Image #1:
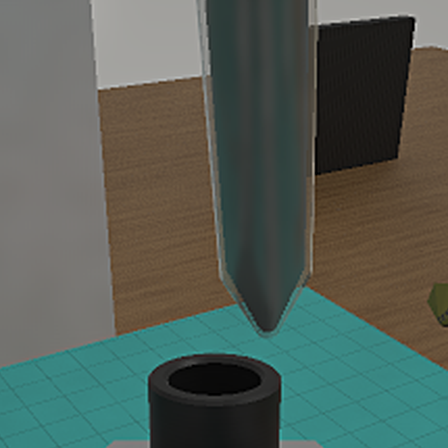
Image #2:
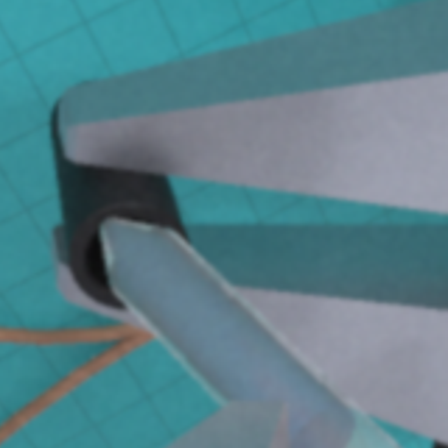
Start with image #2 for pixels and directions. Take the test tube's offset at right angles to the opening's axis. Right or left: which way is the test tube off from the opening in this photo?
It's off to the left.

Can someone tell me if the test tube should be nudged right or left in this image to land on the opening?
It should be nudged right.

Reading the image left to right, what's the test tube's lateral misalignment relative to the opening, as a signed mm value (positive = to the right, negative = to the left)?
-2 mm

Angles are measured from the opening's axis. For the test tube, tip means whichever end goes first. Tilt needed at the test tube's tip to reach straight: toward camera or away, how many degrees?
Away, 11.2°

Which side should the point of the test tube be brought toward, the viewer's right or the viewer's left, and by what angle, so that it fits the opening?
The viewer's right, 21.6°

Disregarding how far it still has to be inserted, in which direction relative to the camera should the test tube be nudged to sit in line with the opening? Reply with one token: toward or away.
away

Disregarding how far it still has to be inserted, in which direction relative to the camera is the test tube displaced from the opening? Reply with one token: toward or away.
toward
